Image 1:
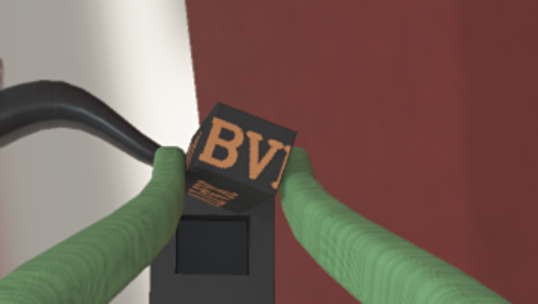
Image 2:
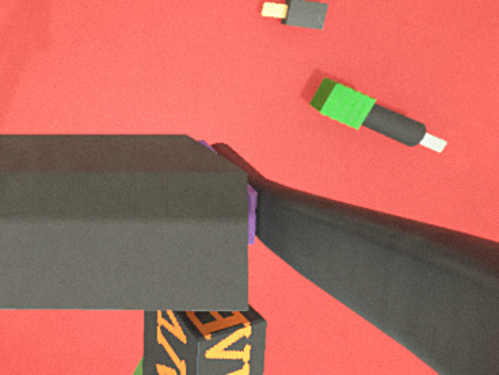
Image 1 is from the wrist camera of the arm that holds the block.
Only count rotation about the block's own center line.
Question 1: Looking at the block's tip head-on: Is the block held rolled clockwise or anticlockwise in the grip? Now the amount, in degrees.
18.9° anticlockwise
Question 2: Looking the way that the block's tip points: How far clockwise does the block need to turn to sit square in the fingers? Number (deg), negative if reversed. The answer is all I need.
-18.9
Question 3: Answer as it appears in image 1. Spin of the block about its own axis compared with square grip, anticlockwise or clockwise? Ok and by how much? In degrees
18.9° clockwise
